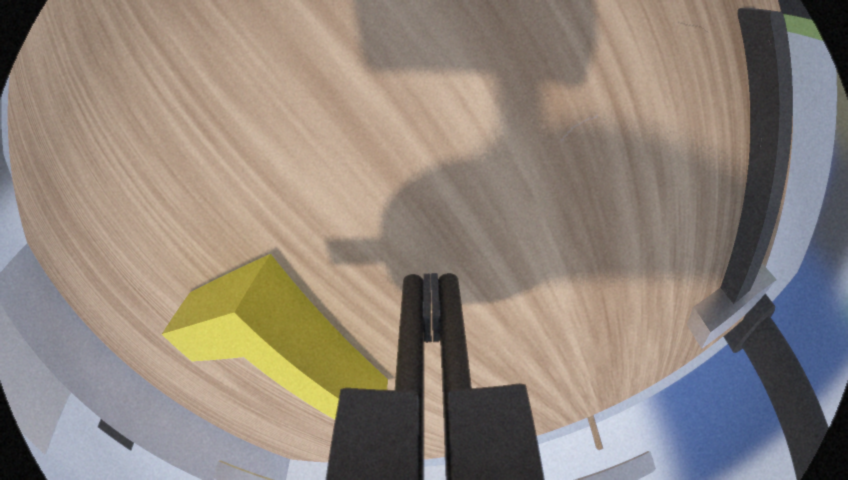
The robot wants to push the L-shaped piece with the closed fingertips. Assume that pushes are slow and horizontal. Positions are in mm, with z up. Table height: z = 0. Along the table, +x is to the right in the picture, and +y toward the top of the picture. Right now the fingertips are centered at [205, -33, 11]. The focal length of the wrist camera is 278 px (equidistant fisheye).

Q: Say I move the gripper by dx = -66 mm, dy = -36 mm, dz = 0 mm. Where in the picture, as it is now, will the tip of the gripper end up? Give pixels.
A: [290, 336]

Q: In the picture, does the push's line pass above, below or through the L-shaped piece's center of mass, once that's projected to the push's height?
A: Through it

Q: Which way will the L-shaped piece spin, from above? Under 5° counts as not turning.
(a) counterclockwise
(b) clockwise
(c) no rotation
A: c

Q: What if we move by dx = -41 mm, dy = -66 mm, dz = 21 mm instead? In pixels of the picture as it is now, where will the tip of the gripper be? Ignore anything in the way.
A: [346, 406]

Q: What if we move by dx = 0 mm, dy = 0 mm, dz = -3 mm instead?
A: [430, 281]
